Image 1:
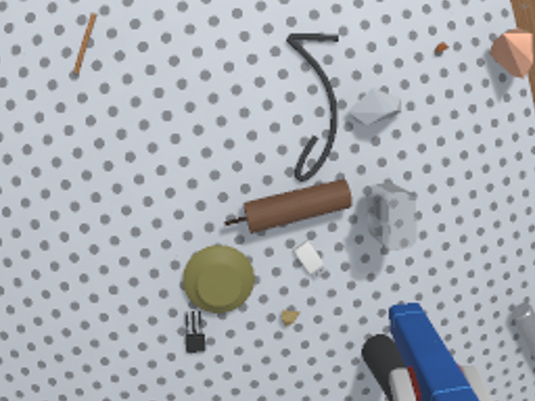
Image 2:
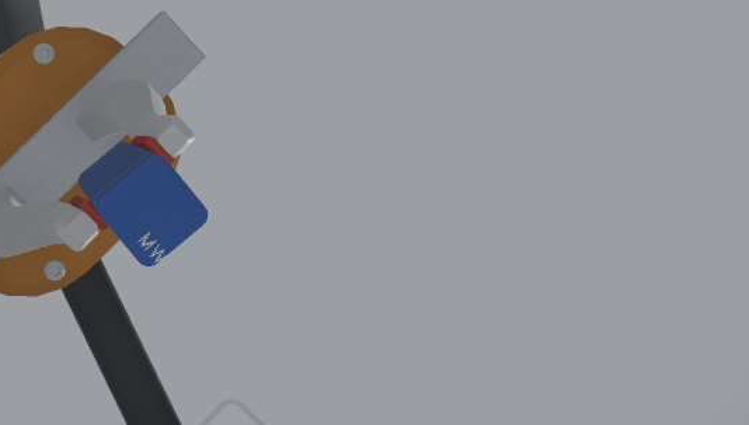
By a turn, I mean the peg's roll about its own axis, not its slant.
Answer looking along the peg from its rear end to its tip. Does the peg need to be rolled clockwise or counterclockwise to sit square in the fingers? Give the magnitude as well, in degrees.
clockwise, 4°

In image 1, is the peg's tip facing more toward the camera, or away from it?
away
